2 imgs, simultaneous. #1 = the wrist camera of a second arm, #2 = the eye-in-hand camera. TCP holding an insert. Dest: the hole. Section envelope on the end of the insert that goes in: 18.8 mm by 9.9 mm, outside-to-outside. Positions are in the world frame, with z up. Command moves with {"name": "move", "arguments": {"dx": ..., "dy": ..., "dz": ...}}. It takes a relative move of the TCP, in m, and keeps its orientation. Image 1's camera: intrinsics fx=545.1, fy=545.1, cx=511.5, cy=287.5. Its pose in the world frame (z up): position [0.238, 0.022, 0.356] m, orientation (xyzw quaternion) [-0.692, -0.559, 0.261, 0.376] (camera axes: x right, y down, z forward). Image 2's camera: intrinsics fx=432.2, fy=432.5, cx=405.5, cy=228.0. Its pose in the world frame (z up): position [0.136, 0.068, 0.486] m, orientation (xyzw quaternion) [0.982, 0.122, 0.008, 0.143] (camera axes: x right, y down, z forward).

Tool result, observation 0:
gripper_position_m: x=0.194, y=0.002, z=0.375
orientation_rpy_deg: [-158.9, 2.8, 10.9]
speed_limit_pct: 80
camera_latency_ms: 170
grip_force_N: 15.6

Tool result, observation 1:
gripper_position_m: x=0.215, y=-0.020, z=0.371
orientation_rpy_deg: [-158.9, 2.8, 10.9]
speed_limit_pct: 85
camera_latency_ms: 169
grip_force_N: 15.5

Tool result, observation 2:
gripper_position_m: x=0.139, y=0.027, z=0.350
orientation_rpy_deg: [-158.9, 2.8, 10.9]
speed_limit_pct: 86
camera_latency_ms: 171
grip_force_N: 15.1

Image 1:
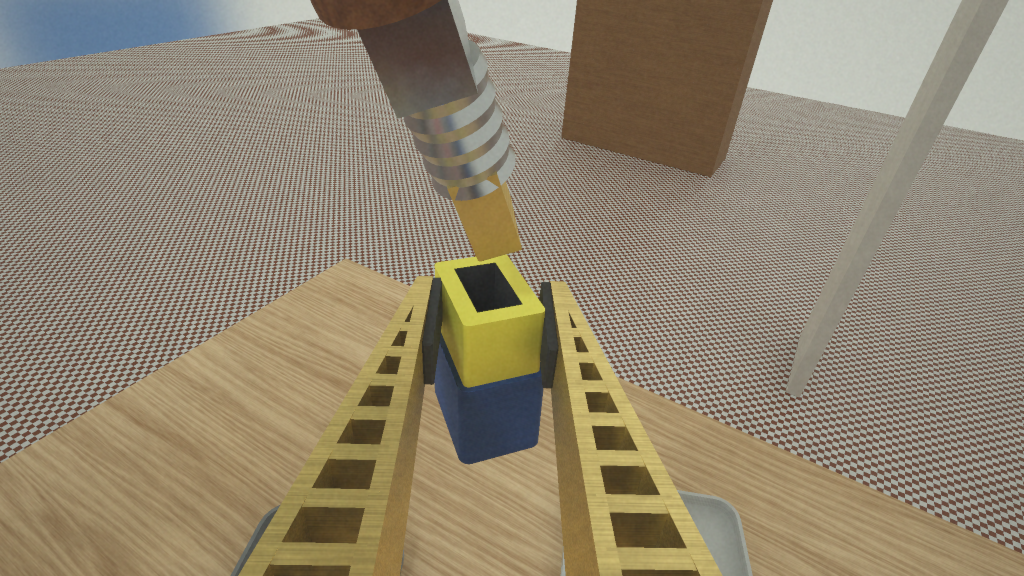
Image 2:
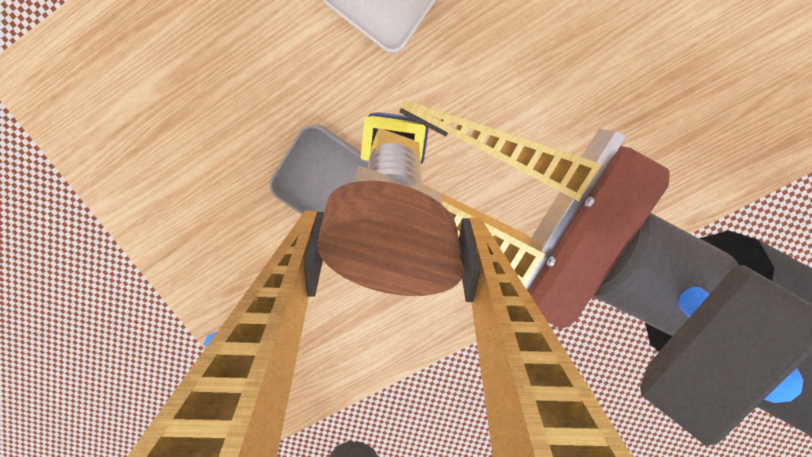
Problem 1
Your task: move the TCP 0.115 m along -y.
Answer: {"name": "move", "arguments": {"dx": 0.000, "dy": -0.115, "dz": 0.000}}

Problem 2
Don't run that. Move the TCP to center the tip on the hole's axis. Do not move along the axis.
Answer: {"name": "move", "arguments": {"dx": -0.002, "dy": -0.001, "dz": 0.000}}
